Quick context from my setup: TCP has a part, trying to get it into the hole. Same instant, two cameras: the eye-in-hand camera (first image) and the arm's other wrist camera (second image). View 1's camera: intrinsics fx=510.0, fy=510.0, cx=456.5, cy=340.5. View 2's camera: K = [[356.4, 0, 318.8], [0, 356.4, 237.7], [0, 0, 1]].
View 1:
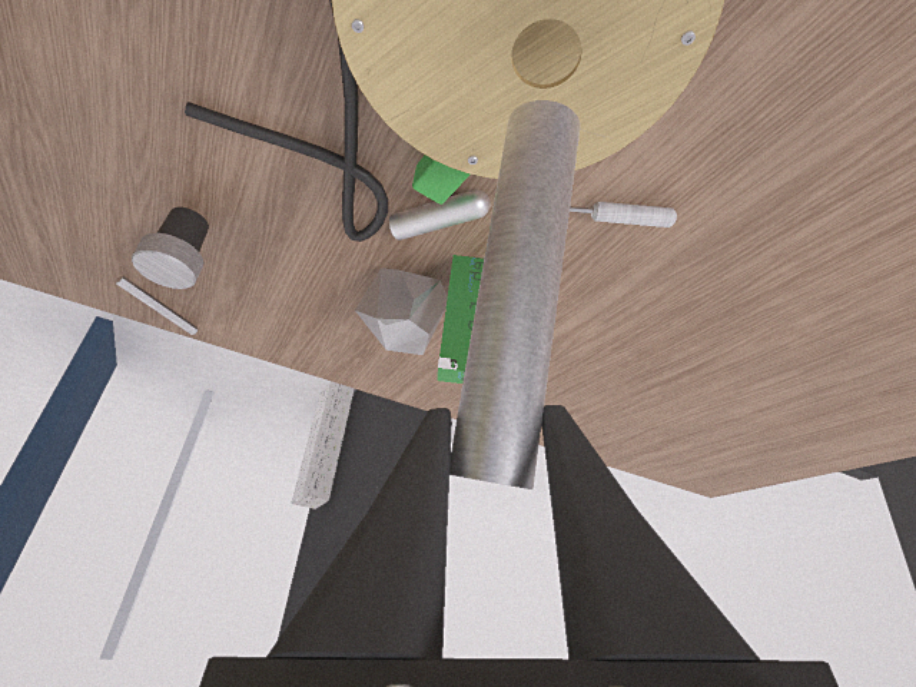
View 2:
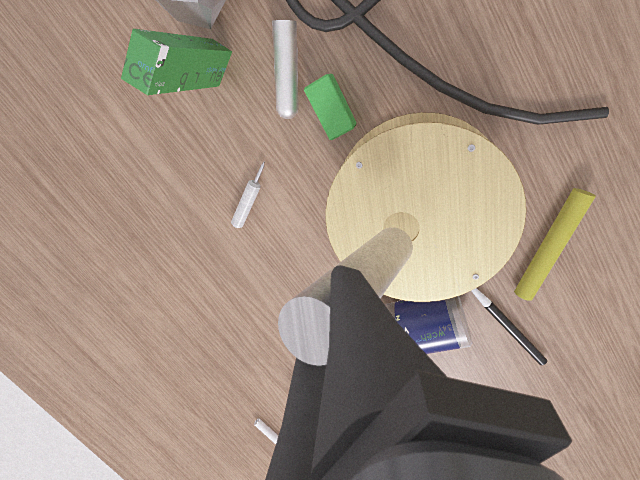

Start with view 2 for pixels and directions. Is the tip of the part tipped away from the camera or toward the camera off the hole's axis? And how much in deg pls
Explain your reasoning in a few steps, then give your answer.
Tip at (393, 246)
50 mm back along its center line: (366, 274)
If it were straight, that would be at (390, 298)
The difference has a component of 20.3 px toward the camera
At about 1.95 px/mm, that's 20.3 / 1.95 = 10.4 mm
Its rear end leans asin(10.4 / 50) = 12° that way, so its tip points away from the camera
Final answer: 12 deg away
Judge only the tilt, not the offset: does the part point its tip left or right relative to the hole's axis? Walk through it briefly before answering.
Tip at (393, 246)
50 mm back along its center line: (366, 274)
If it were straight, that would be at (390, 298)
The difference has a component of 24.6 px left
At about 2.35 px/mm, that's 24.6 / 2.35 = 10.5 mm
Its rear end leans asin(10.5 / 50) = 12° that way, so its tip points right
Final answer: Right
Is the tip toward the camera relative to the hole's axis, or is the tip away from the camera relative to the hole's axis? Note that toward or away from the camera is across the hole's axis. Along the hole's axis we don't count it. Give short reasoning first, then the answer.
View 2: tip at (393, 246), hole at (401, 228)
View 1: tip at (543, 126), hole at (546, 55)
Let g be the gap along the axis, d the offset away from view 2's camera, and s the offset to the right in view 2
s ≈ -4.3 mm
In view 2 it looks 9.9 mm out along the axis: 0.41 g + 0.91 d + 0.02 s = 9.9
In view 1 it looks 18.6 mm out along the axis: 0.49 g - 0.33 d - 0.81 s = 18.6
Solving: g = 29.3 mm, d = -2.2 mm
Final answer: Toward
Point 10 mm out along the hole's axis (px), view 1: (545, 73)
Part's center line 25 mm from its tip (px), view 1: (532, 199)
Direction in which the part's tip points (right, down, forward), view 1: [0.17, -0.95, 0.25]
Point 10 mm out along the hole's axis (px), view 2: (401, 235)
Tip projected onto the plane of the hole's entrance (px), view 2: (394, 225)
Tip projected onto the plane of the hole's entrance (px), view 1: (544, 70)
